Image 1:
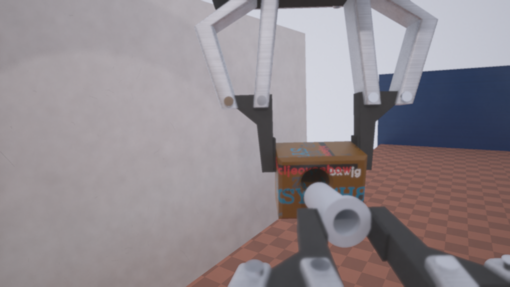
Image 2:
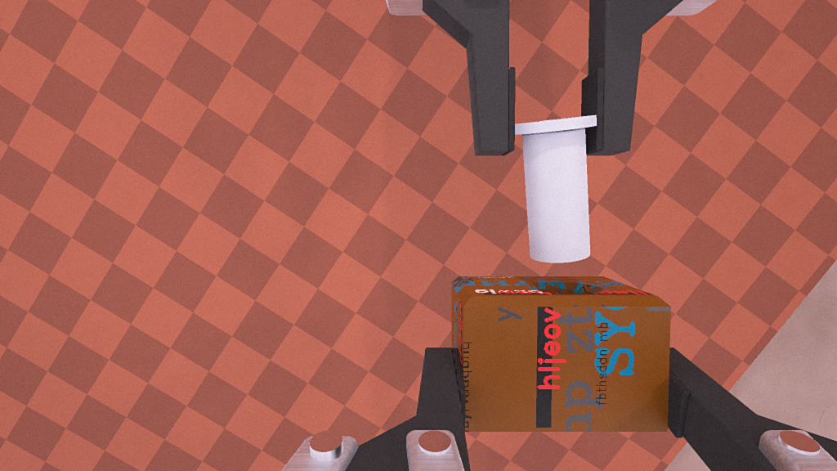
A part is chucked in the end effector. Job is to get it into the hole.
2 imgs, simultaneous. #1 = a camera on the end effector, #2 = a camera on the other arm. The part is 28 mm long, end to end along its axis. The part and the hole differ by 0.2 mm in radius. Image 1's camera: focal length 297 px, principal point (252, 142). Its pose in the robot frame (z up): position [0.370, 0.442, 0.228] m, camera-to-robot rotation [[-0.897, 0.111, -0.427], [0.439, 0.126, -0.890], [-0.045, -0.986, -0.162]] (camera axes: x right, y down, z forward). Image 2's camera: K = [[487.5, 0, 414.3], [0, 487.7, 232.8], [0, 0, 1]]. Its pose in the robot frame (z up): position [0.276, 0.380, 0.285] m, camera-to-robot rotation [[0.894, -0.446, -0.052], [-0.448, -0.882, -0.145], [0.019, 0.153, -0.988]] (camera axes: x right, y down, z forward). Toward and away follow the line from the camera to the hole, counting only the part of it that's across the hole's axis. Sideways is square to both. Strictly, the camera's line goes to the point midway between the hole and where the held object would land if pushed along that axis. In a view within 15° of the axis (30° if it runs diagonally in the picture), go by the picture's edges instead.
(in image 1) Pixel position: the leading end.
(318, 197)
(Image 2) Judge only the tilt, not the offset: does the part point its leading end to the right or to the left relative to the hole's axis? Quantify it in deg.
right, 4 degrees
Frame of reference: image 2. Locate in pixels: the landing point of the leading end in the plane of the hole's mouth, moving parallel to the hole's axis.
(559, 284)
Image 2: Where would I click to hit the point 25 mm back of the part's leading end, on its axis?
(553, 135)
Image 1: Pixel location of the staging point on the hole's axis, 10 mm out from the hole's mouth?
(320, 192)
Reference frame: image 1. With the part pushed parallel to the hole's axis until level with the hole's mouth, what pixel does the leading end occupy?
(315, 190)
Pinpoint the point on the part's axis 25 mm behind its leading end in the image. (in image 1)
(342, 219)
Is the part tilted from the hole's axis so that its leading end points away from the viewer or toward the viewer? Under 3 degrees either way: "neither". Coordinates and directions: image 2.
away
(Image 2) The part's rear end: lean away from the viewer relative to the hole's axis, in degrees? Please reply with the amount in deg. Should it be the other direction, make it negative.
-10
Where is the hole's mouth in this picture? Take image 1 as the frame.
(315, 182)
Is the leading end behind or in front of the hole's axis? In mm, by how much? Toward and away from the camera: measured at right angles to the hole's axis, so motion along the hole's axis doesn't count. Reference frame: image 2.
behind, 3 mm
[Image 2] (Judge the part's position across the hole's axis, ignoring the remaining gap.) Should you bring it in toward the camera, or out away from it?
In toward the camera
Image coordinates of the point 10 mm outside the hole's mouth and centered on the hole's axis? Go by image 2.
(565, 239)
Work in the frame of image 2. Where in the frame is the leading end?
(559, 254)
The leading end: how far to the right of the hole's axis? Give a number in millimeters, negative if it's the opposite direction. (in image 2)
-1
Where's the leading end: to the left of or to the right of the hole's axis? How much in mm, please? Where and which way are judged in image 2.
left, 1 mm
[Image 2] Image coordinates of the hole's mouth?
(564, 287)
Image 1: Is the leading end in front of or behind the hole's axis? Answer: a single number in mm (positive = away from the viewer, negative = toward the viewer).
3
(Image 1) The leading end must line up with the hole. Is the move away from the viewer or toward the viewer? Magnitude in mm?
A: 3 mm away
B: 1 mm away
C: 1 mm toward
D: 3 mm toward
D
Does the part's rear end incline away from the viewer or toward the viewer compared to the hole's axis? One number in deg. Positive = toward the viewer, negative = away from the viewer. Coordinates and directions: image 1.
5
